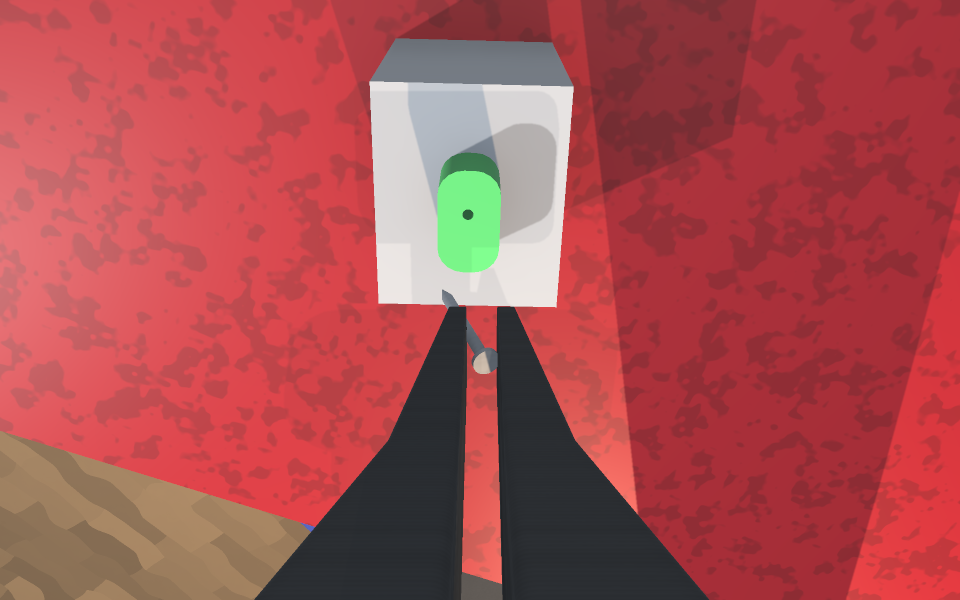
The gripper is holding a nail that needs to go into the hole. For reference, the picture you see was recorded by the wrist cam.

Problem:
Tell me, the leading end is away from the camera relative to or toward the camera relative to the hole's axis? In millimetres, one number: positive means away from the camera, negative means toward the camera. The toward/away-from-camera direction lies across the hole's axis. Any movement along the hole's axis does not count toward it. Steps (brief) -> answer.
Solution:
Leading end at (442, 290), hole at (468, 214)
Gap along the axis ≈ 35.3 mm
Pushed straight in, it lands at (449, 225)
Its miss has a component of 12.3 px away from the camera
Scale that way ≈ 3.82 px/mm
Offset = 12.3 / 3.82 = 3.2 mm
=> 3.2
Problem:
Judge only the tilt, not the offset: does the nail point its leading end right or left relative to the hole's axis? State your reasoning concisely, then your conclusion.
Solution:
Leading end at (442, 290)
20 mm back along its center line: (474, 342)
If it were straight, that would be at (437, 339)
The difference has a component of 36.7 px right
At about 5.47 px/mm, that's 36.7 / 5.47 = 6.7 mm
Its back end leans asin(6.7 / 20) = 20° that way, so its leading end points left
=> left
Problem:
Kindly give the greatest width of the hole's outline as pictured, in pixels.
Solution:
11
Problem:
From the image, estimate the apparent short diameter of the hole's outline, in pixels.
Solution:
10
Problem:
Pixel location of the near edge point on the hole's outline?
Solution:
(468, 209)
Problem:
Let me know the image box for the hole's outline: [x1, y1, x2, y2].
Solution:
[462, 209, 473, 219]
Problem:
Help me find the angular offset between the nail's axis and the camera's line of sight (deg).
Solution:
34
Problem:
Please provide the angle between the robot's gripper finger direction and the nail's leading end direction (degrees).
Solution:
20
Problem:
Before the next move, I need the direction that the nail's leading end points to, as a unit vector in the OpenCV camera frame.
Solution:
[-0.33, -0.49, 0.81]
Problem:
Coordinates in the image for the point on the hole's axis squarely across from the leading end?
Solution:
(465, 277)
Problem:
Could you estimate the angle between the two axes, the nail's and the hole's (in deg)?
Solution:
20
